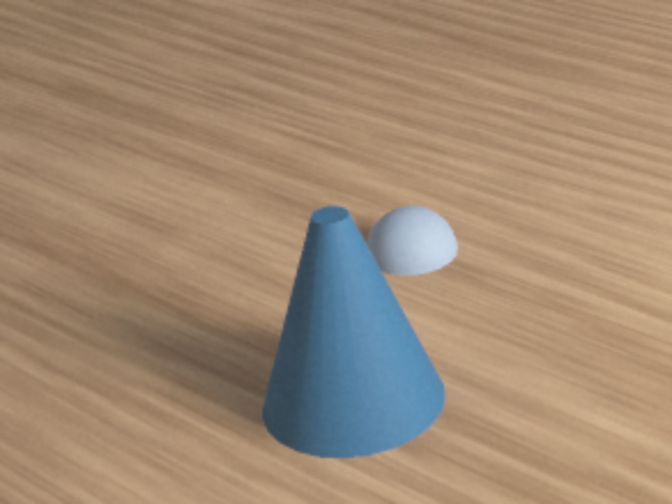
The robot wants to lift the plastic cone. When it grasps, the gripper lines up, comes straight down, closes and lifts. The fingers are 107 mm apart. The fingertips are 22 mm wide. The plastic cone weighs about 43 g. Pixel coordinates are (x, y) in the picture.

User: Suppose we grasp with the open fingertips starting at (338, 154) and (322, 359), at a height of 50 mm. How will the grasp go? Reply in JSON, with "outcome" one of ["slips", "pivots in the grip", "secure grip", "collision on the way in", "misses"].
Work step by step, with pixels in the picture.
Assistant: Way in: clear.
The fingers overlap it by 9 mm from their tips.
Width at the pads: 15 mm
Once gripped, the pads press on it about 20° from head-on.
Weight: about 43 g
Center of mass: (347, 347), 0 mm horizontally from the middle of where it's gripped
The pads can hold that.
Answer: {"outcome": "secure grip"}
